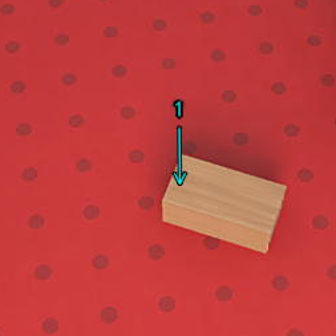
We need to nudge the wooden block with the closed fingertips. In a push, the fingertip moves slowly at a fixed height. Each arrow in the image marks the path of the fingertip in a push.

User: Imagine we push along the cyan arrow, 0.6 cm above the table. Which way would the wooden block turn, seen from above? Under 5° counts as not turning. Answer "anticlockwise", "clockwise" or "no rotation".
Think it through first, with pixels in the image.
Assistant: The push goes from [179, 127] to [179, 183].
In the image, it goes mostly down.
The center of mass is at [223, 203].
The push's line passes left of the center of mass.
Pushing down, left of the center of mass, turns it counterclockwise.
Answer: anticlockwise
